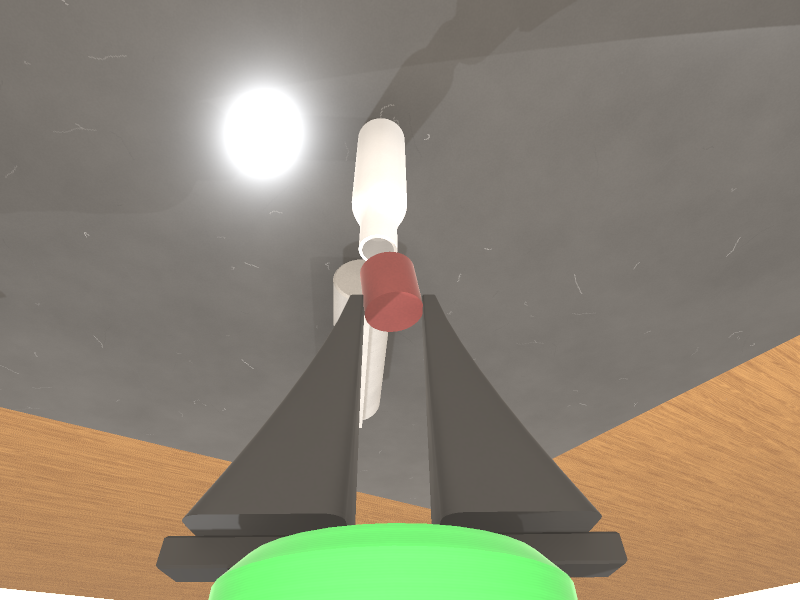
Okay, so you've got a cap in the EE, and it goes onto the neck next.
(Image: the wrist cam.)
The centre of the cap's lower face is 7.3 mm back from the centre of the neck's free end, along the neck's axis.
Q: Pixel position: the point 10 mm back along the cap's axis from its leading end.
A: [390, 293]
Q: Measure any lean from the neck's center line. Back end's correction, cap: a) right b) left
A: b
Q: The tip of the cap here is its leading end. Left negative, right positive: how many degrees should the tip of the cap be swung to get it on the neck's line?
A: 7°
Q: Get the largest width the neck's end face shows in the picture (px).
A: 39
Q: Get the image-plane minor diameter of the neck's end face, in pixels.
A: 30
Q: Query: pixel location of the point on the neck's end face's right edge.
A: [397, 250]
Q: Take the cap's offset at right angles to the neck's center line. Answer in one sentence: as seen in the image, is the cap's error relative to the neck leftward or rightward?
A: Its error is rightward.
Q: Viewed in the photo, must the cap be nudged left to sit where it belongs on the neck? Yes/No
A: Yes
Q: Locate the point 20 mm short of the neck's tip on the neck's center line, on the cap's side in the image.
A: [376, 292]
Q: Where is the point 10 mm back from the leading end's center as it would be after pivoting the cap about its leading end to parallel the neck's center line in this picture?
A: [386, 293]
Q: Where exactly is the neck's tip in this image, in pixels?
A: [378, 250]
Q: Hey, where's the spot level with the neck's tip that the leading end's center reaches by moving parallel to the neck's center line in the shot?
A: [387, 257]
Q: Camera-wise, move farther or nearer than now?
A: Nearer
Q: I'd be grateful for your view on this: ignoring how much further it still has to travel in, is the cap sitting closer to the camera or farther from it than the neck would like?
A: farther
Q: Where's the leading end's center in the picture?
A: [387, 272]
